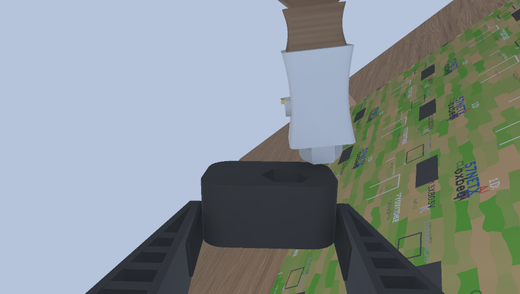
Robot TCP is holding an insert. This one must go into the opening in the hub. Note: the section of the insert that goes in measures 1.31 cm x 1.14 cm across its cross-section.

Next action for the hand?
Tilt the insert's back end 6° right and 8° away from the camera, pivoting on its tip. Move the insert 10 mm left and 12 mm towards the camera. Then slide it straight in.
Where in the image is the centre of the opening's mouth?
[287, 175]
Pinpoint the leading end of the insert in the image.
[321, 157]
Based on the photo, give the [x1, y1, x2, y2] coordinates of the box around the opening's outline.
[262, 168, 312, 182]
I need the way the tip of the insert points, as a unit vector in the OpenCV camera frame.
[0.11, 0.94, 0.33]
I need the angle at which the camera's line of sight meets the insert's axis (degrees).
68
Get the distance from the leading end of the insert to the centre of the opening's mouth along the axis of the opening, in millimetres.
3
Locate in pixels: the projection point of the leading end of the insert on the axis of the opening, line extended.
[287, 166]
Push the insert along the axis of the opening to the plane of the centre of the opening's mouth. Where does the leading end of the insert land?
[320, 165]
